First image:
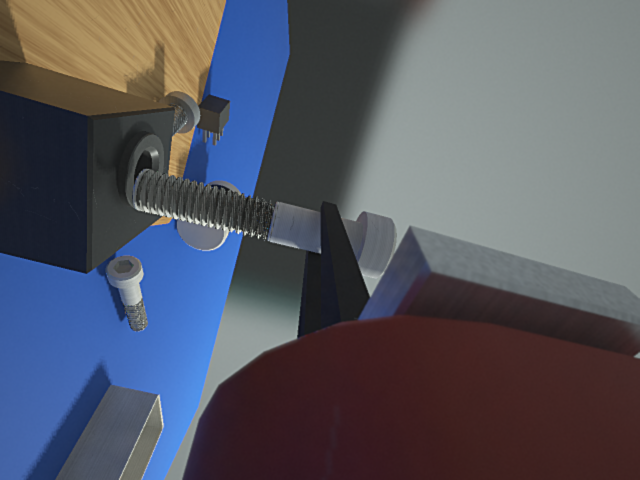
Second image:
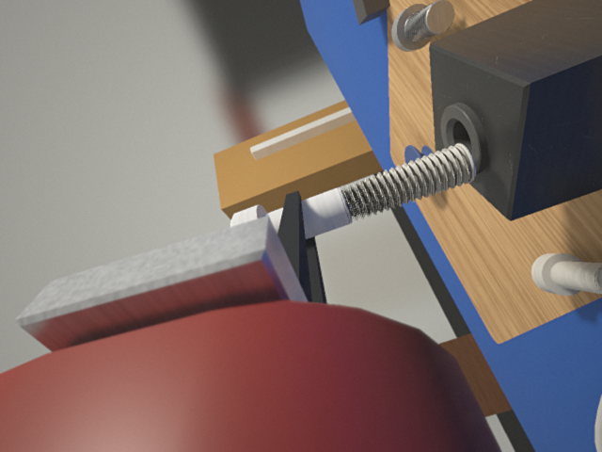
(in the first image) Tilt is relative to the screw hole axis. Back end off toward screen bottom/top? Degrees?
Toward screen top, 2°
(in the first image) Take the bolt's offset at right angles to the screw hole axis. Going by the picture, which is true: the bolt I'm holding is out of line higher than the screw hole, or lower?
lower
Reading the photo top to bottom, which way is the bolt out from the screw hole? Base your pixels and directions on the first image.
Toward the bottom
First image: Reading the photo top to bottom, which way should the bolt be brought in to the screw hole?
Toward the top
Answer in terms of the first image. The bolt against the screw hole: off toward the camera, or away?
toward the camera
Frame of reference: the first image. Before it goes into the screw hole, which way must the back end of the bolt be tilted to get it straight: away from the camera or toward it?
The back end must be tilted 2° toward the camera.
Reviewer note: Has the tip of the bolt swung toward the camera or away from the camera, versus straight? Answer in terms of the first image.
The tip has swung 2° toward the camera.
